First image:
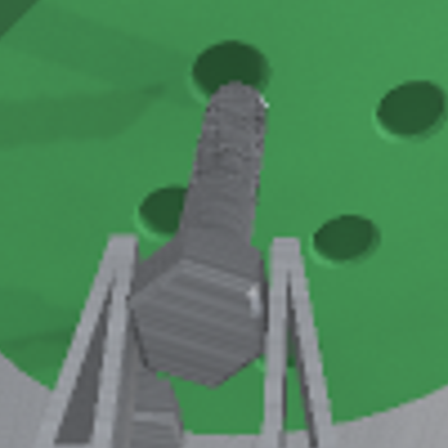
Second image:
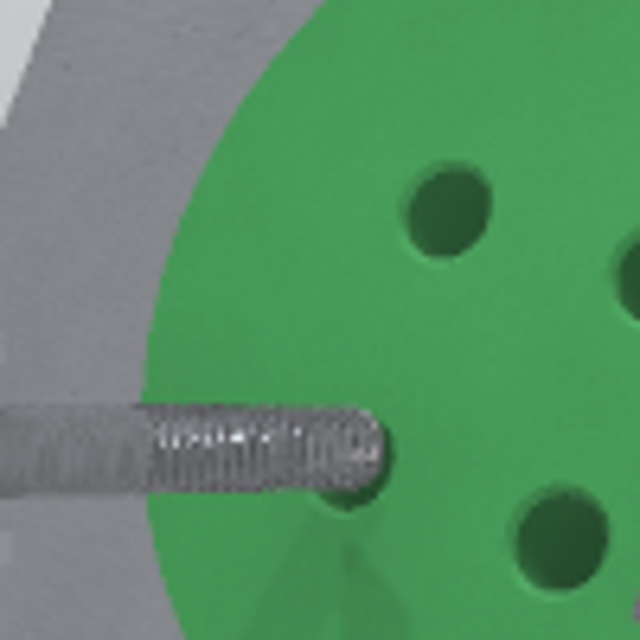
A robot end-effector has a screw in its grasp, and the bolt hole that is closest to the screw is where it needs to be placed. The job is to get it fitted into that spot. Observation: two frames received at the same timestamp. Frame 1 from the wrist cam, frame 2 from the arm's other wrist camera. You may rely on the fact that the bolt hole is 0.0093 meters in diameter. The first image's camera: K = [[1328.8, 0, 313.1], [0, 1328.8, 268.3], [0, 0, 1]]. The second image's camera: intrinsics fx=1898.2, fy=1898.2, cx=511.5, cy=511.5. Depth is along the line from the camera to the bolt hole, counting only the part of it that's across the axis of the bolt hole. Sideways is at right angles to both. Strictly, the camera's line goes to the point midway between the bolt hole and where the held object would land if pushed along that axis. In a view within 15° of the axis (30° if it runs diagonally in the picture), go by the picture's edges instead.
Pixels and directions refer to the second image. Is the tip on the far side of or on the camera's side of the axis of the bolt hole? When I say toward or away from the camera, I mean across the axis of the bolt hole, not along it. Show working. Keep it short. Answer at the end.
The second image: tip at (356, 447), bolt hole at (346, 462)
The first image: tip at (237, 111), bolt hole at (228, 76)
Let g be the gap along the axis, d the offset away from the second image's camera, and s the offset downward in the second image
s ≈ -1.7 mm
In the second image it looks -0.4 mm out along the axis: 0.54 g + 0.84 d + 0.01 s = -0.4
In the first image it looks 4.6 mm out along the axis: 0.61 g - 0.68 d - 0.41 s = 4.6
Solving: g = 3.4 mm, d = -2.7 mm
=> Camera's side

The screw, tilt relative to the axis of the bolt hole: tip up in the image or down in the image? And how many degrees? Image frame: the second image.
17° up

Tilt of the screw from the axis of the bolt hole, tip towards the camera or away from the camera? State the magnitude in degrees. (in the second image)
11° towards

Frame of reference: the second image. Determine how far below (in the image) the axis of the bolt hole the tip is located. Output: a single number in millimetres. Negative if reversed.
-1.7
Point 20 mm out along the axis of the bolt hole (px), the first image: (251, 177)
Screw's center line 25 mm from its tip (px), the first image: (222, 196)
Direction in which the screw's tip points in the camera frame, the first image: [0.02, -0.49, 0.87]
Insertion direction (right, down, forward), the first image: [-0.18, -0.70, 0.69]
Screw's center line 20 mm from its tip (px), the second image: (192, 448)
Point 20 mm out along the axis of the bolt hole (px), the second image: (233, 415)
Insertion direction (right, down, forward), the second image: [0.43, 0.18, 0.89]
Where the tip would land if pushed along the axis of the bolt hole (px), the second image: (374, 455)
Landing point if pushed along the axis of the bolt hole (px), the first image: (233, 94)

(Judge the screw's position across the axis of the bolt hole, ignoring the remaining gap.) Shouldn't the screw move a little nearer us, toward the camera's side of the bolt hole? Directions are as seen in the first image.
Yes

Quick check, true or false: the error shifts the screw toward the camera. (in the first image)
False

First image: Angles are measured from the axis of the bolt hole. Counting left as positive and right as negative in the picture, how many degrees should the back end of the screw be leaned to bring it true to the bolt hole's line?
-9°

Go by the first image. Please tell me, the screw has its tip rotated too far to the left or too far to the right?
Too far to the right.
